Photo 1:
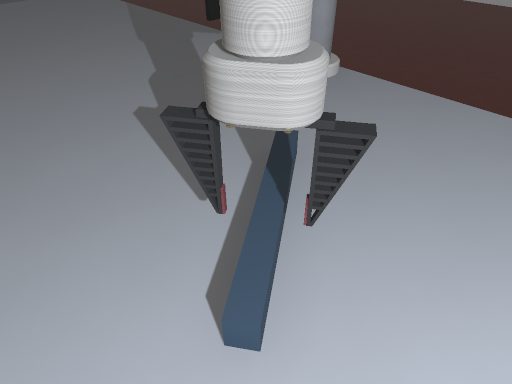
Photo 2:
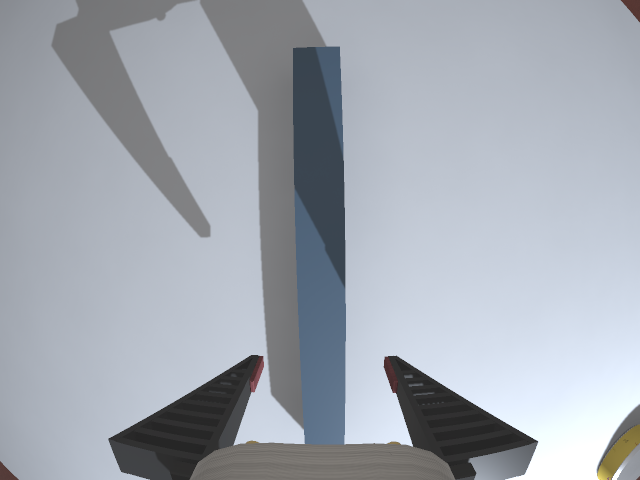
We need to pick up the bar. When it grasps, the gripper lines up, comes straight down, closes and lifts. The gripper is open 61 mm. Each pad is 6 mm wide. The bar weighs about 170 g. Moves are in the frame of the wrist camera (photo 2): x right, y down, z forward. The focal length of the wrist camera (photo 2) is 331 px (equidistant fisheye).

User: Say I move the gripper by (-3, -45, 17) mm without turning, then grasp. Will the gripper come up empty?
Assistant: No.
